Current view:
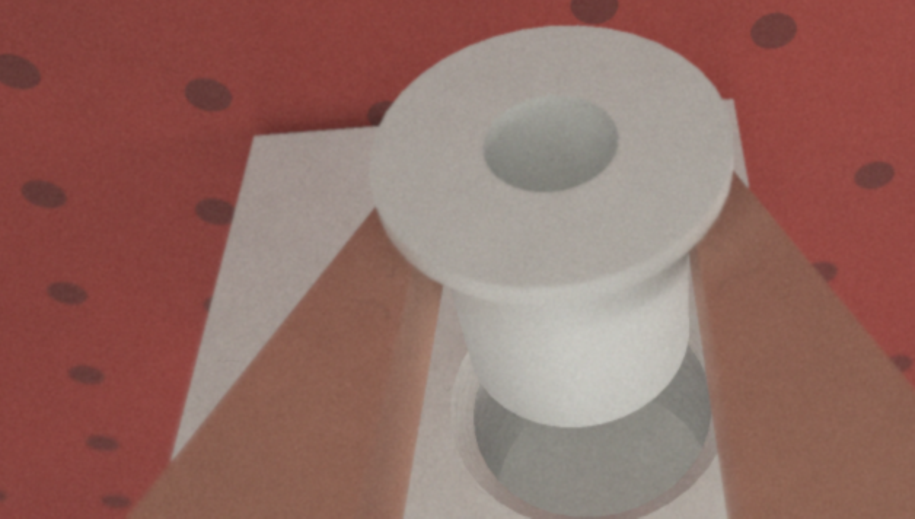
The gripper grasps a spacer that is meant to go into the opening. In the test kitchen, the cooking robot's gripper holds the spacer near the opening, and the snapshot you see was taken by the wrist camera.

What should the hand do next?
It's lined up and straight, so guide it straight in.
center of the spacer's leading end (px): (578, 328)
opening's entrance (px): (590, 393)
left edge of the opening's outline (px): (470, 412)
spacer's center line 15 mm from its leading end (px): (563, 225)
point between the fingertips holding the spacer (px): (563, 182)
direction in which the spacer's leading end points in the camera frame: [0.06, 0.68, 0.73]
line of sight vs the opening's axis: 32°

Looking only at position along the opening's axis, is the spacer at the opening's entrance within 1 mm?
no
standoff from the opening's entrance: 10 mm
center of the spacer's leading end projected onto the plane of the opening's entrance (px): (586, 386)
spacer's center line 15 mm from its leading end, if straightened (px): (563, 225)
